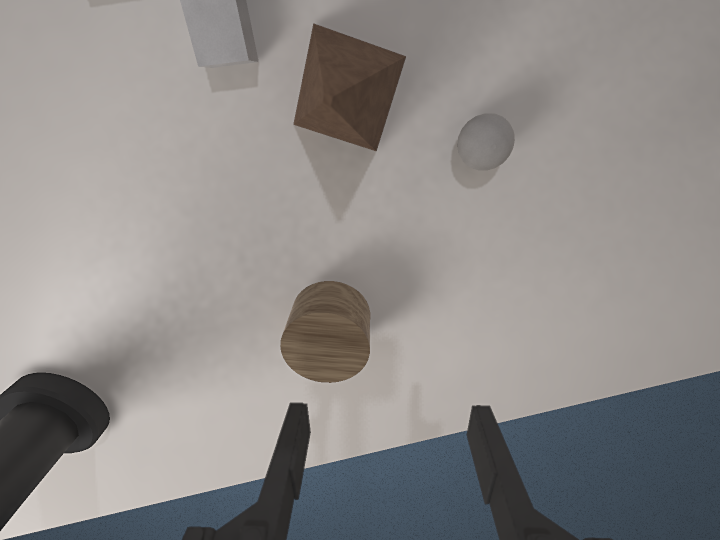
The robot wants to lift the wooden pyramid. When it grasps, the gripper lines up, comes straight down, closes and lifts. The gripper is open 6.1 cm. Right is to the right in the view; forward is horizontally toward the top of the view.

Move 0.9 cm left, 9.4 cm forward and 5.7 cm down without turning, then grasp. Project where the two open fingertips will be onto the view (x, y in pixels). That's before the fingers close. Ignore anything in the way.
(293, 138) and (445, 136)

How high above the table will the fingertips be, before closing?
8.2 cm

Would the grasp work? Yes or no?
No

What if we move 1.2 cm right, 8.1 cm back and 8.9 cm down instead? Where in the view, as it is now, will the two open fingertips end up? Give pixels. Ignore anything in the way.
(352, 391) and (439, 392)

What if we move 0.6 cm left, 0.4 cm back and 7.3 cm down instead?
(319, 315) and (426, 316)

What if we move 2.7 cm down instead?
(318, 367) and (454, 369)

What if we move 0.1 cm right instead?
(311, 417) and (471, 420)

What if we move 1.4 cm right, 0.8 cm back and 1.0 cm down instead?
(346, 412) and (493, 414)

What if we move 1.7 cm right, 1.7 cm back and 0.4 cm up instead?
(352, 456) and (507, 459)

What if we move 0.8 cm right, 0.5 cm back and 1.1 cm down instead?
(334, 404) and (480, 406)
